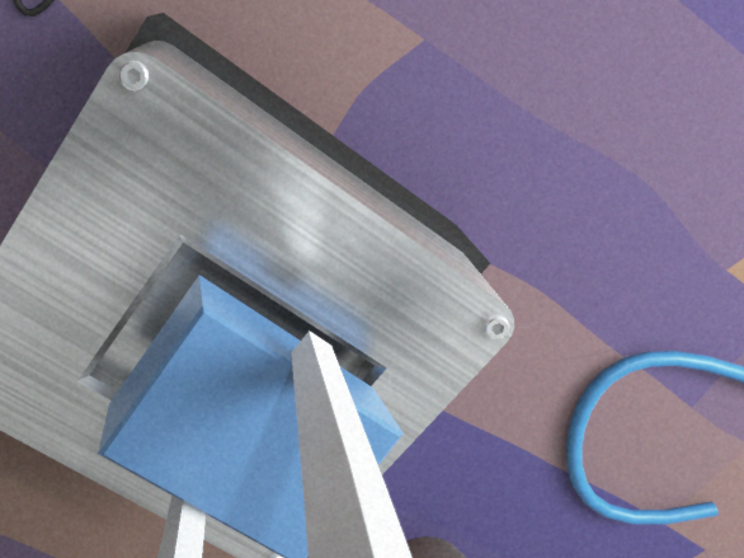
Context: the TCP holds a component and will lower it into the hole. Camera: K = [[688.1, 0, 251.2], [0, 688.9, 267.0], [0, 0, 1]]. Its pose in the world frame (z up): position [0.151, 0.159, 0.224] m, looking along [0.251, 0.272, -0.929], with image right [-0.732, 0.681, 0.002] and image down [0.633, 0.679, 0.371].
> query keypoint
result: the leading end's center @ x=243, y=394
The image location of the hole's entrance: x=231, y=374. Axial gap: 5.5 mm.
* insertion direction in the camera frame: [0.00, -0.37, 0.93]
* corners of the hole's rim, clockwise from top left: x=182, y=245, x=376, y=369, x=273, y=486, x=87, y=379
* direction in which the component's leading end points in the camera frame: [-0.10, -0.24, 0.97]
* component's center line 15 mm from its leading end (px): x=249, y=421

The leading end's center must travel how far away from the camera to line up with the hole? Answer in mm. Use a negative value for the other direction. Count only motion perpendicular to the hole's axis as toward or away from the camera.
-2.1

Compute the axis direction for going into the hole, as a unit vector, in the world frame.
[0.00, 0.00, -1.00]
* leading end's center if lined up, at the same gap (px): x=230, y=386

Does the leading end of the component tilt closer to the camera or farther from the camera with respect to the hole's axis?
farther

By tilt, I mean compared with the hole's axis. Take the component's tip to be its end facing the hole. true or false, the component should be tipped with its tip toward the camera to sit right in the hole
true

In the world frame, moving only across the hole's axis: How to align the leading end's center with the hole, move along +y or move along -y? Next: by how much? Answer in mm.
3.7 mm -y

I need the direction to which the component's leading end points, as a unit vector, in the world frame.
[0.17, 0.03, -0.99]
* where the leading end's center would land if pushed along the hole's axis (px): x=243, y=382

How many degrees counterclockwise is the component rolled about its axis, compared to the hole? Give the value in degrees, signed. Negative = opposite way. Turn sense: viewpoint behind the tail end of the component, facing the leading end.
-0.6

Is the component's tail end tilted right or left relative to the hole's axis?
right
